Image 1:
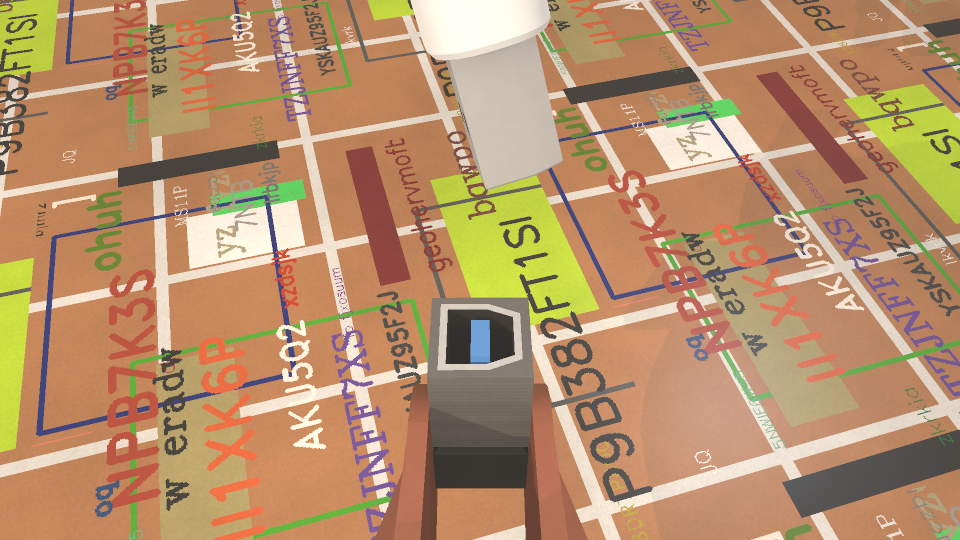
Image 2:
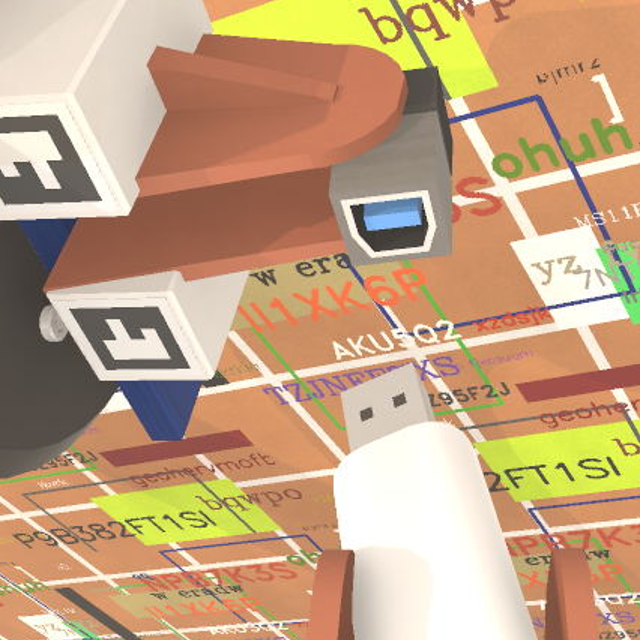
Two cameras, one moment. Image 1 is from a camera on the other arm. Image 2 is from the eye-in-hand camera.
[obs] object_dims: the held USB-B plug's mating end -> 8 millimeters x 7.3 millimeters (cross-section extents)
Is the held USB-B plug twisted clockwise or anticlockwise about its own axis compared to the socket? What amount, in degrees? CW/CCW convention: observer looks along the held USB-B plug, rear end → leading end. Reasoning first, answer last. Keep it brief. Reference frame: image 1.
Across its leading end, its midline runs from (480, 175) to (556, 152)
Matched to the socket, that would run from (479, 173) to (557, 155)
So it's rolled about 10° anticlockwise
Answer: anticlockwise, 10 deg

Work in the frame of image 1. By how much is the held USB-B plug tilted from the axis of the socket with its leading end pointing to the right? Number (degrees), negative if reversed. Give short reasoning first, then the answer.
Leading end at (518, 164)
10 mm back along its center line: (491, 57)
If it were straight, that would be at (522, 64)
The difference has a component of 30.8 px to the left
At about 11.9 px/mm, that's 30.8 / 11.9 = 2.6 mm
Its rear end leans asin(2.6 / 10) = 15° that way, so its leading end points to the right
Answer: 15

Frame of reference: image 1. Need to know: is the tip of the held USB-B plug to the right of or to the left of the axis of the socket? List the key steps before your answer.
Leading end at (518, 164), socket at (480, 335)
Gap along the axis ≈ 23.5 mm
Pushed straight in, it lands at (511, 336)
Its miss has a component of 31.1 px to the right
Scale that way ≈ 8.81 px/mm
Offset = 31.1 / 8.81 = 3.5 mm
Answer: right

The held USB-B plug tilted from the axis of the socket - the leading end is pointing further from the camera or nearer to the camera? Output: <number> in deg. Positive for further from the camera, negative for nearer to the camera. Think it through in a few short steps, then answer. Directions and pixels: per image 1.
If it were straight, the held USB-B plug would be seen about 55° from end-on
It's seen about 68° from end-on
Its rear end leans 68 - 55 = 13° further from the camera, so its leading end points nearer to the camera
Answer: -13
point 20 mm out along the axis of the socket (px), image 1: (479, 194)
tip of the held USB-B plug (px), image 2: (389, 402)
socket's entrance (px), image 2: (392, 225)
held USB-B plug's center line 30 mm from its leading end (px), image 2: (437, 605)
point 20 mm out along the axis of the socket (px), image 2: (385, 354)
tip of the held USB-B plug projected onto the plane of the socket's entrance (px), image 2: (397, 247)
